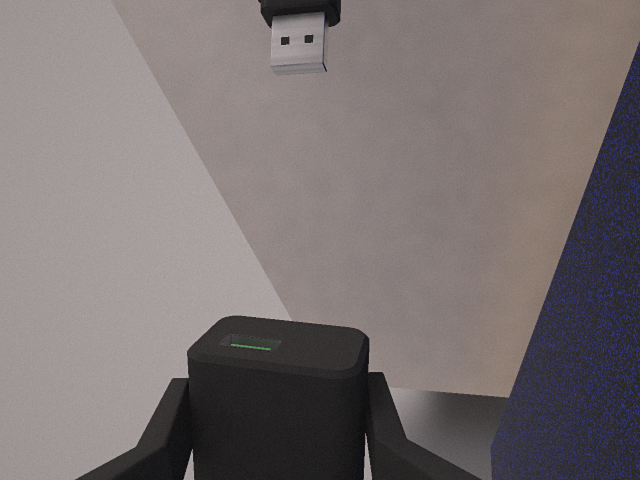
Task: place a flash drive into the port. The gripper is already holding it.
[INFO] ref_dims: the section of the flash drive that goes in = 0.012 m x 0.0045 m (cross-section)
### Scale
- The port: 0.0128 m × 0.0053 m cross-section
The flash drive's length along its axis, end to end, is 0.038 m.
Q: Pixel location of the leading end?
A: [298, 69]

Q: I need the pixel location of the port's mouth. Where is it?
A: [251, 342]

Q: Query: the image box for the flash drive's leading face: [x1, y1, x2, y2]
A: [269, 62, 327, 76]

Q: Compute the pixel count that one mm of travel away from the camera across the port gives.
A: 2.0

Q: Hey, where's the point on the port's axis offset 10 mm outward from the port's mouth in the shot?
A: [250, 301]

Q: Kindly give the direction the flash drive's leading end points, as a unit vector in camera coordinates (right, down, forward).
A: [-0.03, 0.99, -0.12]

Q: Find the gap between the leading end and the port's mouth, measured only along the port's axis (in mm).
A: 60 mm

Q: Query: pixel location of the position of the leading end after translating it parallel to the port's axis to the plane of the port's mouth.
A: [297, 324]

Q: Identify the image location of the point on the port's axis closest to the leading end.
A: [245, 64]

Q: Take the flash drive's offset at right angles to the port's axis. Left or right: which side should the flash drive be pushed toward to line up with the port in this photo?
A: left

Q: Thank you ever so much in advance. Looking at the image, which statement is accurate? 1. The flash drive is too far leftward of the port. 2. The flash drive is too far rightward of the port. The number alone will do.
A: 2

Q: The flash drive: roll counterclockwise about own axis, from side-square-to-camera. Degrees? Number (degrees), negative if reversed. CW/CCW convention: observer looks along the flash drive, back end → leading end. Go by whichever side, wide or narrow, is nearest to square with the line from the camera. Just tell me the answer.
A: -16

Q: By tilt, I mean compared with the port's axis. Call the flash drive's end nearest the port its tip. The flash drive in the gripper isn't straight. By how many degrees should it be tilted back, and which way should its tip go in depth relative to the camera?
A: 21°, tip away from the camera

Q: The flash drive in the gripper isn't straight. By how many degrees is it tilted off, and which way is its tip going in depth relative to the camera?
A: 21°, tip toward the camera

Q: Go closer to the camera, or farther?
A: Closer.

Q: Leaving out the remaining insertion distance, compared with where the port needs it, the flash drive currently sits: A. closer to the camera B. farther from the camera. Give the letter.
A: B

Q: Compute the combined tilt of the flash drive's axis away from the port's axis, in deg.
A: 21°
